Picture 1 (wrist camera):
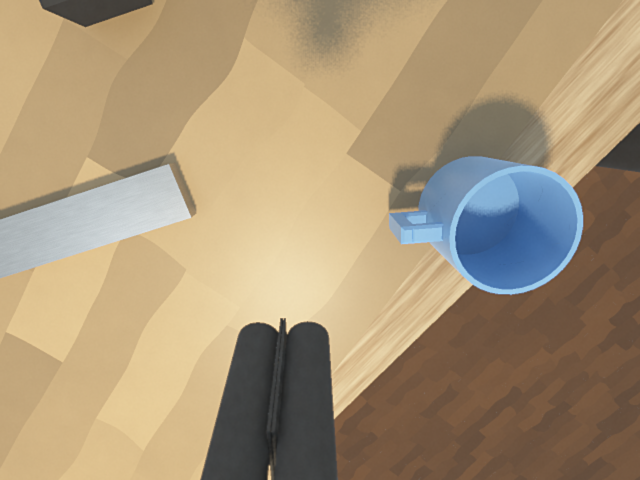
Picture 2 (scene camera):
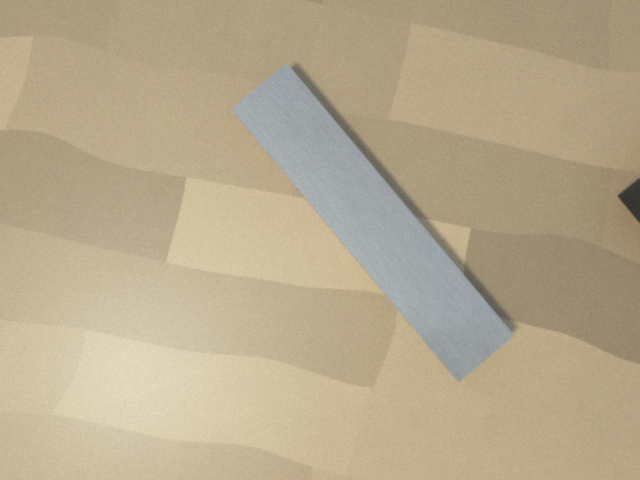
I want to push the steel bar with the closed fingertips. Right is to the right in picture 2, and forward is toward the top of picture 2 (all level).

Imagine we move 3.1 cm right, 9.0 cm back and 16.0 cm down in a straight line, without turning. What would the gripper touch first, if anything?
The mug
